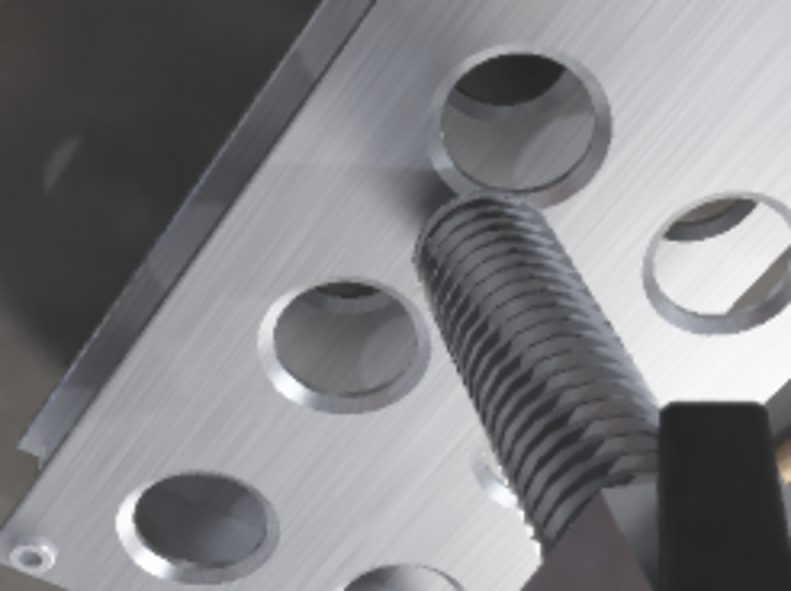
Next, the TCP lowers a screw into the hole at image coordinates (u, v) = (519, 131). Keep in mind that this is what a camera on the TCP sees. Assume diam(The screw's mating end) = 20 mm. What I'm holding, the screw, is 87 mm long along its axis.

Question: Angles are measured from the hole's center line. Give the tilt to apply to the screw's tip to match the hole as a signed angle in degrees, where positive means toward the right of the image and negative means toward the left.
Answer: +12°
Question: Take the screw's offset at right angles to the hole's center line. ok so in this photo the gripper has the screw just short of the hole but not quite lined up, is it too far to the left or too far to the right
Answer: too far to the left
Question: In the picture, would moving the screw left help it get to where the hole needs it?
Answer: No
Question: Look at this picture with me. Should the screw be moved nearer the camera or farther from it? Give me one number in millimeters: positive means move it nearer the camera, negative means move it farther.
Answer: +14.9 mm
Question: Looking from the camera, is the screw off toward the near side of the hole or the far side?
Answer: Far side
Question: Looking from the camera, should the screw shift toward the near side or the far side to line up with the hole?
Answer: Near side
